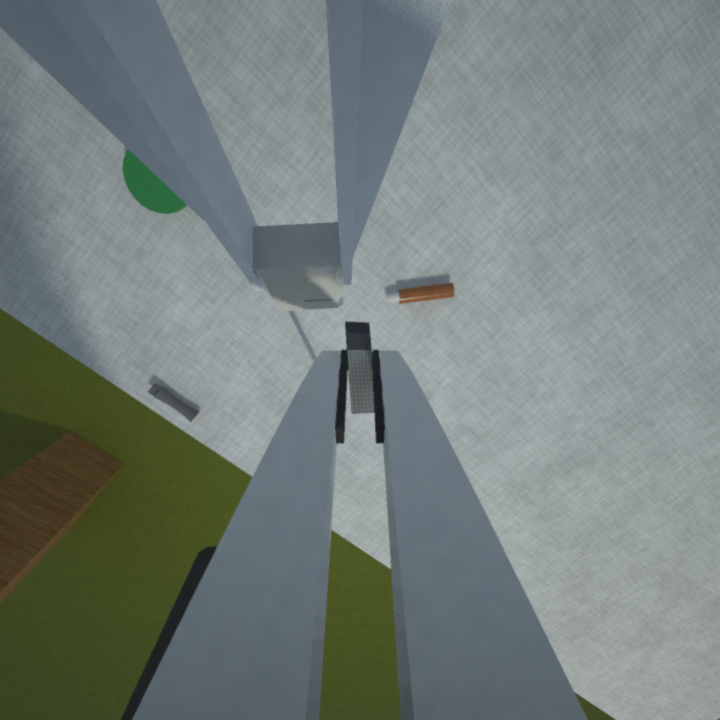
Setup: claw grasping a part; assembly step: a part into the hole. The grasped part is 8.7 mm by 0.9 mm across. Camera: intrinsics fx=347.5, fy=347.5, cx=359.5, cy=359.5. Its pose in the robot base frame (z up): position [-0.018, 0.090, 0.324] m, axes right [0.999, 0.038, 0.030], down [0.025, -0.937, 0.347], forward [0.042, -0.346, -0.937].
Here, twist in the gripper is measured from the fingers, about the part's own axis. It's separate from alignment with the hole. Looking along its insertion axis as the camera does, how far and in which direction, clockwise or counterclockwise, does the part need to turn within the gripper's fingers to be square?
It needs to turn 19° counterclockwise in the fingers.
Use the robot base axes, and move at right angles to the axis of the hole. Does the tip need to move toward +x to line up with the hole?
no
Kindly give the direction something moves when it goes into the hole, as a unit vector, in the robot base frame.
[-0.09, 0.82, -0.56]
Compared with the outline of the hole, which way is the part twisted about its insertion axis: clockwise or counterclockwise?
It's twisted clockwise.
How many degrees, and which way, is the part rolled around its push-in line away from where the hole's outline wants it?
18° clockwise.
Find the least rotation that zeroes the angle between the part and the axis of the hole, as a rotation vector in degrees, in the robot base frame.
[0, 0, 0]
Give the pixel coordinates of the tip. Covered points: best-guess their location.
(357, 322)
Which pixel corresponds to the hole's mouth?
(318, 300)
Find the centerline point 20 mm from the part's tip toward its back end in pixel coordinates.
(361, 379)
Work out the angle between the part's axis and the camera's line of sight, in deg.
70 deg
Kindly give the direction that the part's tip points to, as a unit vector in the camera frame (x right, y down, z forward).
[-0.08, -0.97, 0.24]
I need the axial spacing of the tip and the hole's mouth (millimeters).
8.5 mm
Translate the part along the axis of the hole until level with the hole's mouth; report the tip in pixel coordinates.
(355, 299)
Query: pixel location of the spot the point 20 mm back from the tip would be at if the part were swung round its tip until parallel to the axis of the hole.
(361, 379)
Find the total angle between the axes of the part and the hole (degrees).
0 deg
